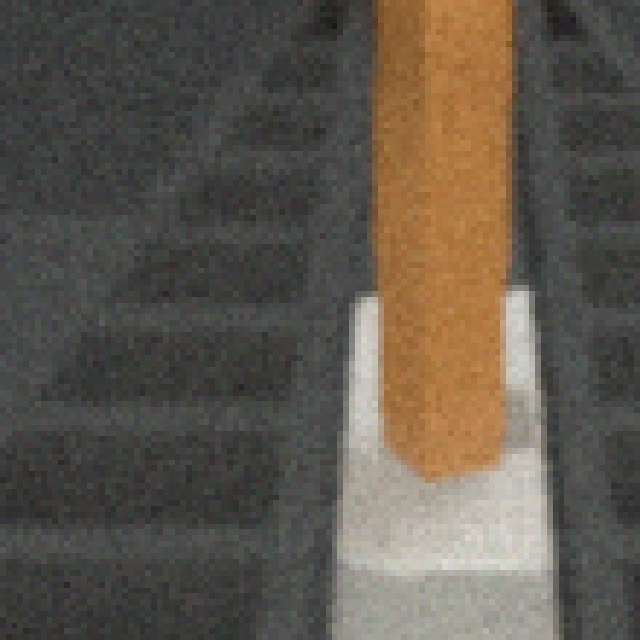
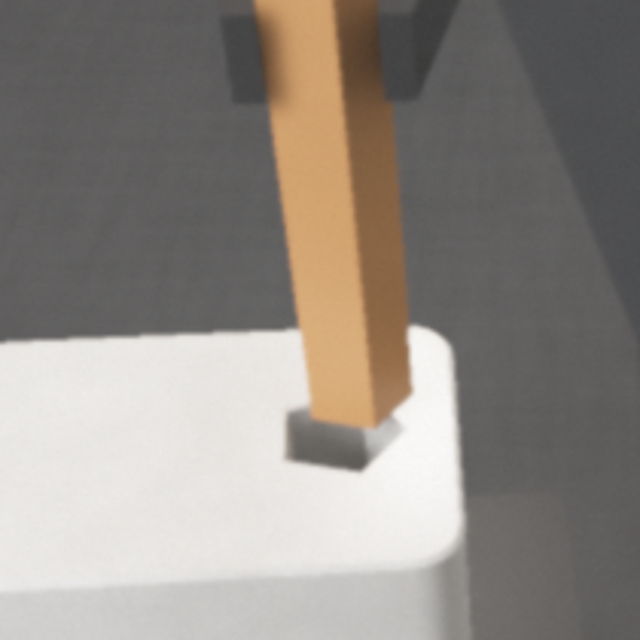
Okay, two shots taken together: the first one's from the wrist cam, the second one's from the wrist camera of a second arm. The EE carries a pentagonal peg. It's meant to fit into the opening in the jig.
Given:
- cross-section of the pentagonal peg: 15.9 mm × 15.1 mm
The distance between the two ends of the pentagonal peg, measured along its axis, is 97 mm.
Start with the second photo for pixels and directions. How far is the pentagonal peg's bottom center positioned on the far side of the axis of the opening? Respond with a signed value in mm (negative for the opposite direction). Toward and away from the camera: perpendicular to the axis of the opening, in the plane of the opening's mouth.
6
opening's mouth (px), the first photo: (469, 417)
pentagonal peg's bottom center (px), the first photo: (447, 440)
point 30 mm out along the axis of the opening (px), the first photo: (470, 211)
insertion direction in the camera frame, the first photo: [0.00, 0.92, 0.39]
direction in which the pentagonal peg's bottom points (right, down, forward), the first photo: [0.00, 0.92, 0.39]
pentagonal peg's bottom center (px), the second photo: (358, 396)
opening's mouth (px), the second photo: (340, 431)
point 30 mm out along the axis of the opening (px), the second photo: (319, 258)
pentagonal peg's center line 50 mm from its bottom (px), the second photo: (325, 86)
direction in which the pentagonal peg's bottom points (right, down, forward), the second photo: [-0.03, 0.68, 0.73]
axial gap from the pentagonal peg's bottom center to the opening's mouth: 1 mm
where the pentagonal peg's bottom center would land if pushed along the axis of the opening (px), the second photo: (359, 403)
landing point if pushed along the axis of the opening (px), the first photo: (447, 450)
